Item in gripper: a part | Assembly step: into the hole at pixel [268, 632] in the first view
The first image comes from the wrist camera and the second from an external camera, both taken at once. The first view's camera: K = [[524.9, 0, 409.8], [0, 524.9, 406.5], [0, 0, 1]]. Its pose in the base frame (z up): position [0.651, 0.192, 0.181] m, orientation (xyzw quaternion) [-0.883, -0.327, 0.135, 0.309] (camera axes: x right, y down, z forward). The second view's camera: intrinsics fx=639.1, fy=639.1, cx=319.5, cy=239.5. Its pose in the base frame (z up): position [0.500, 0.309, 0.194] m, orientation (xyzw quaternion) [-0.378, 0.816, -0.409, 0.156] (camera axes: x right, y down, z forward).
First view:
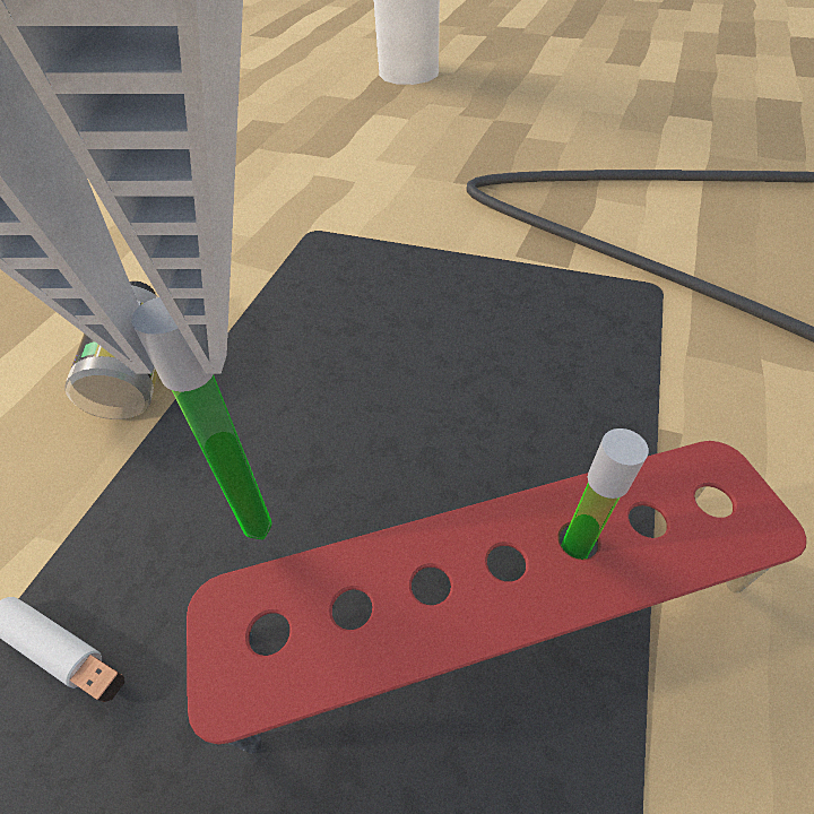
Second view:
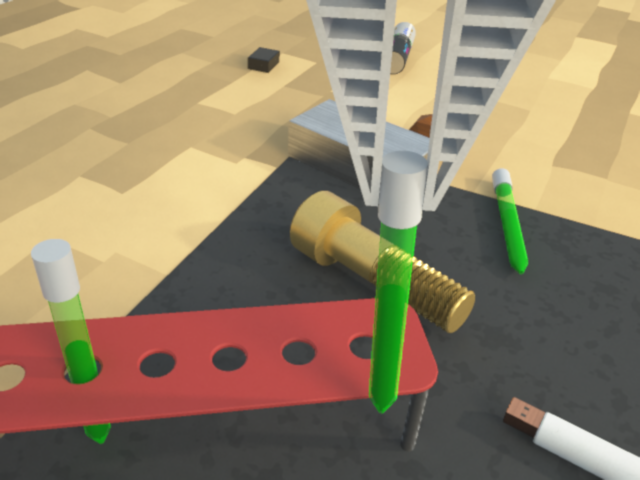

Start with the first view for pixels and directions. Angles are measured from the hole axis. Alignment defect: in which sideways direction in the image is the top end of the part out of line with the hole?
Right
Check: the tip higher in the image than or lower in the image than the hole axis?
Higher
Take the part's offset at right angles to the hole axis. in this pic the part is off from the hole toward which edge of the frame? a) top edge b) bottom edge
a
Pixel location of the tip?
(262, 536)
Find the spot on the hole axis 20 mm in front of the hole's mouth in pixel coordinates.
(247, 606)
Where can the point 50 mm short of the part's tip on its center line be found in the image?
(216, 435)
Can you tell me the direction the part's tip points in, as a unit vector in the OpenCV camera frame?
[-0.02, 0.63, 0.77]
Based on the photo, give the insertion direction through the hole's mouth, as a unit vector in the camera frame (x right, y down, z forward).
[0.04, 0.63, 0.77]
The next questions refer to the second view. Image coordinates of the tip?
(381, 410)
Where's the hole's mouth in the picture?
(365, 345)
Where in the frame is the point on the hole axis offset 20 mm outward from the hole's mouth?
(372, 301)
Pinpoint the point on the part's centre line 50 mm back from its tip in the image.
(393, 283)
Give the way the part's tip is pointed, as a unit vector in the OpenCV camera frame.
[0.00, 0.79, 0.61]
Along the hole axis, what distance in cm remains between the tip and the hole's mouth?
0.16 cm
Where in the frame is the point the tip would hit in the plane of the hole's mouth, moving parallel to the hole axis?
(380, 413)
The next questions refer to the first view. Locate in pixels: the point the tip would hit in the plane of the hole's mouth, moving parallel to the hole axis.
(263, 539)
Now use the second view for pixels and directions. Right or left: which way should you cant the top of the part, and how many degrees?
Right, 3 degrees
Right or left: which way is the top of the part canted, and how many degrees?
Left, 3 degrees
